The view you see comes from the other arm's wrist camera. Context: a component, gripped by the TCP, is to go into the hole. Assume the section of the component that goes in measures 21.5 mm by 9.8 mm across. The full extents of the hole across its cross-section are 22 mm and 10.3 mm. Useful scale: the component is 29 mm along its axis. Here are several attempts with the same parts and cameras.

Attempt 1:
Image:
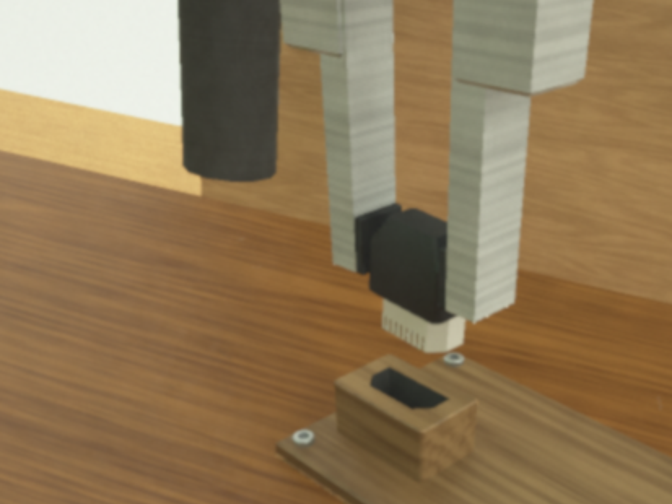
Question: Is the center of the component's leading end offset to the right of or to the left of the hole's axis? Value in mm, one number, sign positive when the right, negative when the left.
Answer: +3.0
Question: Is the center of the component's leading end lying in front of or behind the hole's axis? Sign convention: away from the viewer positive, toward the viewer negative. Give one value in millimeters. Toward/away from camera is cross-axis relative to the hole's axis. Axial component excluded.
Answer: +3.7
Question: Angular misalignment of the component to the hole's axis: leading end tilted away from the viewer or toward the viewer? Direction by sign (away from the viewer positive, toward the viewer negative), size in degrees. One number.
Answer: +2
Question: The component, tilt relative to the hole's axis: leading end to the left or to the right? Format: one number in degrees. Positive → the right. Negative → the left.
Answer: -2
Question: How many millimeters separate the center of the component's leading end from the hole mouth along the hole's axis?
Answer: 14.0 mm

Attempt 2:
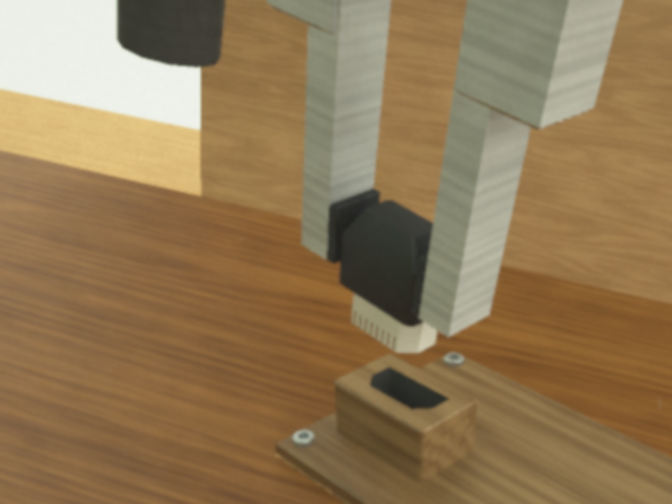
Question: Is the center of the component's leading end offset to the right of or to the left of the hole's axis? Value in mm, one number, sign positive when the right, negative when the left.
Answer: -4.2
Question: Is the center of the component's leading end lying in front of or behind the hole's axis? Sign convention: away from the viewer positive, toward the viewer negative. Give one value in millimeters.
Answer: -3.9
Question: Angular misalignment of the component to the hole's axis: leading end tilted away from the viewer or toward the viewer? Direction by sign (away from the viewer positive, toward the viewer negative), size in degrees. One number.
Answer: +6
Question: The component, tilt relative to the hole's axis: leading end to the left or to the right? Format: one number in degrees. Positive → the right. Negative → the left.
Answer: -6
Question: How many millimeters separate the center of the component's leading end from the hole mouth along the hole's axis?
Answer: 19.0 mm

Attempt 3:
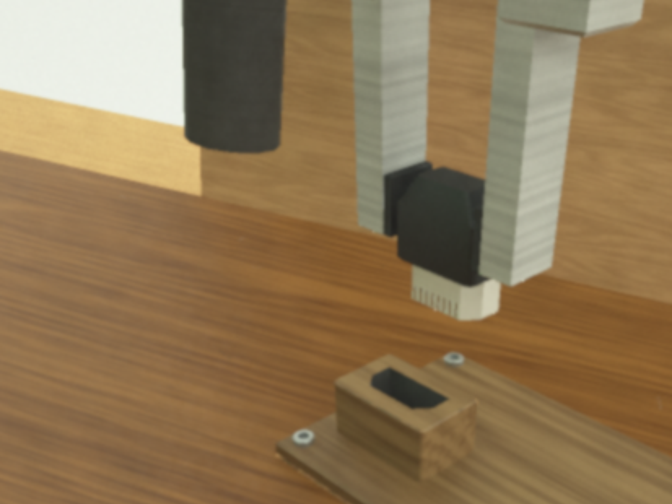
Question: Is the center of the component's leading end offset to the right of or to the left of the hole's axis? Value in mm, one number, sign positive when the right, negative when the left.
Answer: +10.3
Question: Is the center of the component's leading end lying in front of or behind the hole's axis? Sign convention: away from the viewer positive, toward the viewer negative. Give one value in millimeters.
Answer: -1.7
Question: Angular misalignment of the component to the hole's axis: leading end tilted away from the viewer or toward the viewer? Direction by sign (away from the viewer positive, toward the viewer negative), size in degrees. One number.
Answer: 0
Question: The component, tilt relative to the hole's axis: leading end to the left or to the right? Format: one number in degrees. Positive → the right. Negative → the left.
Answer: 0
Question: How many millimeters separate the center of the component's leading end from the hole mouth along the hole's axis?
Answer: 25.2 mm

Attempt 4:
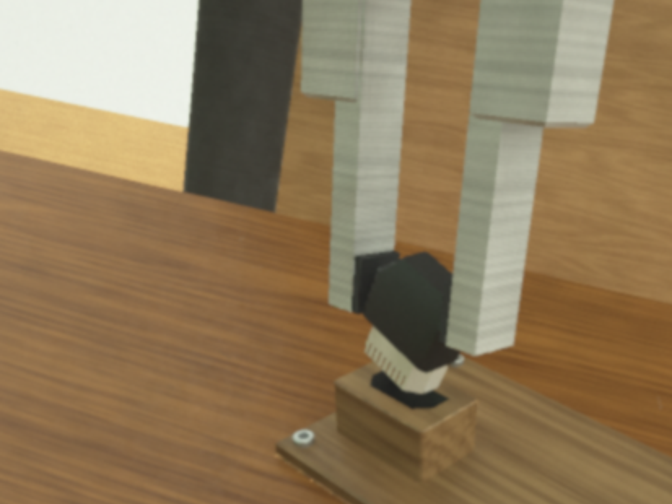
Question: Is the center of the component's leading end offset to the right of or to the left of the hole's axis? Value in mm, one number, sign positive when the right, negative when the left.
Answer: -2.0
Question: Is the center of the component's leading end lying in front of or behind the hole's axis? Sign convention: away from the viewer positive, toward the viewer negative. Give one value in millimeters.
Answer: +2.8
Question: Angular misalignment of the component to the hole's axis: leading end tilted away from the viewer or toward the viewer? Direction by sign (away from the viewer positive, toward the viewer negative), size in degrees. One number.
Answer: +9
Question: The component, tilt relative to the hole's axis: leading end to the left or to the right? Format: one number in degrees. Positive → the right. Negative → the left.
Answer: -18
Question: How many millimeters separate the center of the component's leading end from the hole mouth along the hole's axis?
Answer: 5.3 mm
